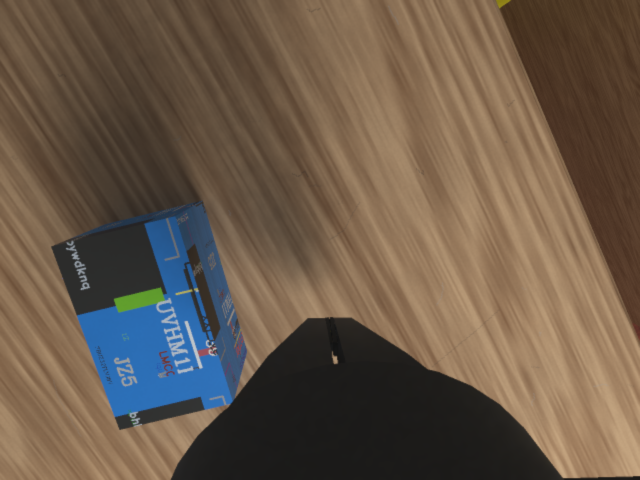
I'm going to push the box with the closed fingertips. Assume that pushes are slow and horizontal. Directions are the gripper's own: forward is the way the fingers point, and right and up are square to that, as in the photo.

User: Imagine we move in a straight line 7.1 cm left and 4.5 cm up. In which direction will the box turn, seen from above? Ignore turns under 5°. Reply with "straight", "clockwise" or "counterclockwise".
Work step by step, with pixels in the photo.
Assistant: The push goes from (329, 322) to (115, 199).
In the photo, it goes mostly left.
The center of mass is at (164, 307). Projected to the push's height, it's at (167, 303).
The push's line passes above the center of mass.
Pushing left, above the center of mass, turns it counterclockwise.
Answer: counterclockwise
